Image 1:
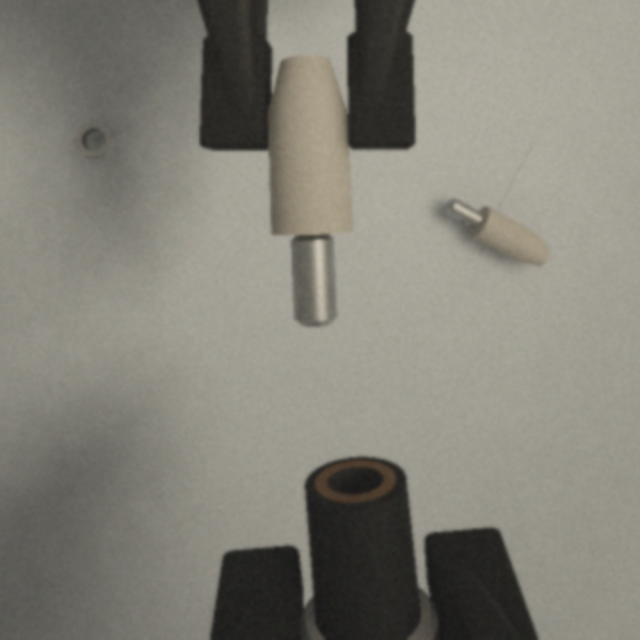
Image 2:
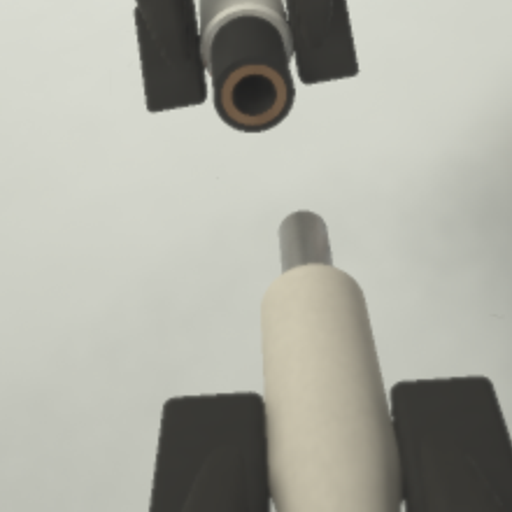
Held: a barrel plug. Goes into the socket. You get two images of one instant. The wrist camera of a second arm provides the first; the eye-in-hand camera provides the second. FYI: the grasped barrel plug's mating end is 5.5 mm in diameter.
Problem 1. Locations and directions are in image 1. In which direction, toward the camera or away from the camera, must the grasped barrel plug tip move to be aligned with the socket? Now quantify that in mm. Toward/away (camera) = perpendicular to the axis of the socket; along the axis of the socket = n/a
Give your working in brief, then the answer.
Image 1: tip at x=315, y=323, socket at x=355, y=480
Image 2: tip at x=302, y=226, socket at x=254, y=95
Let g be the gap along the axis, d the offset away from image 1's camera, and s the offset to the right in image 1
s ≈ -2.9 mm
In image 1 it looks 16.3 mm out along the axis: 0.91 g + 0.41 d + 0.01 s = 16.3
In image 2 it looks 14.6 mm out along the axis: 0.52 g + 0.86 d + 0.03 s = 14.6
Solving: g = 14.1 mm, d = 8.6 mm
Answer: 8.6 mm toward
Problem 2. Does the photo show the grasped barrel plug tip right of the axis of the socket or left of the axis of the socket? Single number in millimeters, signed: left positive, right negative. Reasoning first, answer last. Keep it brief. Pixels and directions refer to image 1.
Tip at x=315, y=323, socket at x=355, y=480
Gap along the axis ≈ 14.0 mm
Pushed straight in, it lands at x=326, y=446
Its miss has a component of 25.8 px left
Scale that way ≈ 8.93 px/mm
Offset = 25.8 / 8.93 = 2.9 mm
Answer: 2.9
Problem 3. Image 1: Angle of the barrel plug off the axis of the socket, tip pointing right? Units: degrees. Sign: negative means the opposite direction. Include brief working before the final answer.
Tip at x=315, y=323
30 mm back along its center line: x=306, y=87
If it were straight, that would be at x=295, y=86
The difference has a component of 10.9 px right
At about 7.5 px/mm, that's 10.9 / 7.5 = 1.5 mm
Its back end leans asin(1.5 / 30) = 3° that way, so its tip points left
Answer: -3
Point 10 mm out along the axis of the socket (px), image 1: x=345, y=378
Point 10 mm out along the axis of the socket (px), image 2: x=261, y=142
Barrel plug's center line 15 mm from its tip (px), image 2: x=318, y=346
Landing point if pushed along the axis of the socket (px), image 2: x=286, y=149
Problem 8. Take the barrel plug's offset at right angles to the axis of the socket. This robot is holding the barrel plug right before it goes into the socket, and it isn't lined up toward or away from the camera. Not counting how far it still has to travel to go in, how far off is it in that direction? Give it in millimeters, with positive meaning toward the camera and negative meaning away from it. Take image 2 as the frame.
-8.7 mm
